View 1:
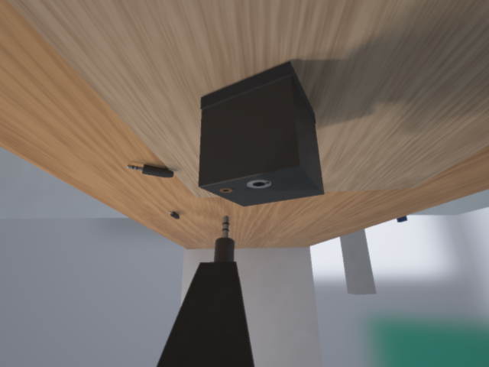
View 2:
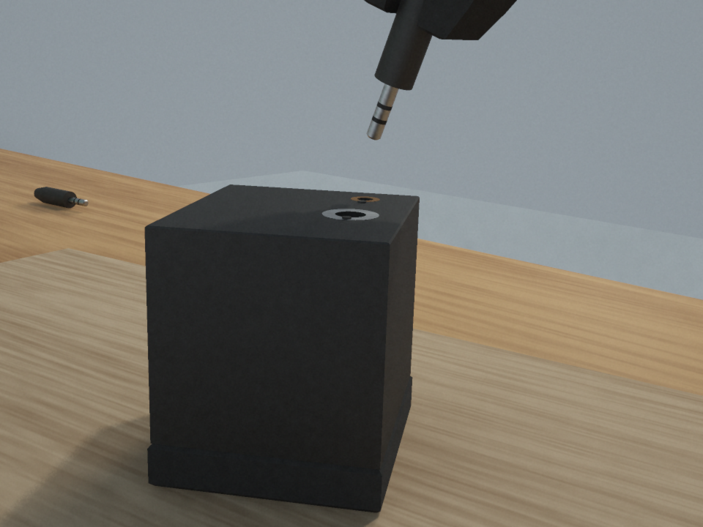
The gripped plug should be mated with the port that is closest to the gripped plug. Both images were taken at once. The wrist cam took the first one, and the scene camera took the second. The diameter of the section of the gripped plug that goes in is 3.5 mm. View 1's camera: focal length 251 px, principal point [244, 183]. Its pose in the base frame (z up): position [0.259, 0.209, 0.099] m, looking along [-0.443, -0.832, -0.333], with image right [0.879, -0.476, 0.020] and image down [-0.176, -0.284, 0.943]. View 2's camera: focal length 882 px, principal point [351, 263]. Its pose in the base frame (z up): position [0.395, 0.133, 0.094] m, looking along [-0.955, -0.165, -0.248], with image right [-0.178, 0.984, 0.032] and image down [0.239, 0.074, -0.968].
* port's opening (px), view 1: [226, 190]
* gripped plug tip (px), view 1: [226, 216]
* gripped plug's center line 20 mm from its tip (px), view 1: [224, 253]
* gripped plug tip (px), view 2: [372, 137]
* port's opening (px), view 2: [365, 199]
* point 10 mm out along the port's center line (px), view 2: [366, 157]
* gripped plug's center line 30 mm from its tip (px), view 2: [418, 13]
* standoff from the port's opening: 15 mm
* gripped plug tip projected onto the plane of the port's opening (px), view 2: [370, 200]
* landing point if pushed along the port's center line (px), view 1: [226, 189]
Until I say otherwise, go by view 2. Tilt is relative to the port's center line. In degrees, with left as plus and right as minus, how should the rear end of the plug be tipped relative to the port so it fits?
+17°
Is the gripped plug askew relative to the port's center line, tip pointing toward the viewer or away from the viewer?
away
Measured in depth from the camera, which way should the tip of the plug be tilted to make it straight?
Toward the camera
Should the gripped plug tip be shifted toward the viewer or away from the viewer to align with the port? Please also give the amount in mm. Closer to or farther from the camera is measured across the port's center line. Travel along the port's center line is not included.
away, 1 mm
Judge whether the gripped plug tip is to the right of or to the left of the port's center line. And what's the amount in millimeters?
right, 1 mm
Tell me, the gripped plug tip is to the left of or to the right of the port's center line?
right
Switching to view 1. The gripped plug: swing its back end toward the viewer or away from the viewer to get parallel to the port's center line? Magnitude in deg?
away, 21°
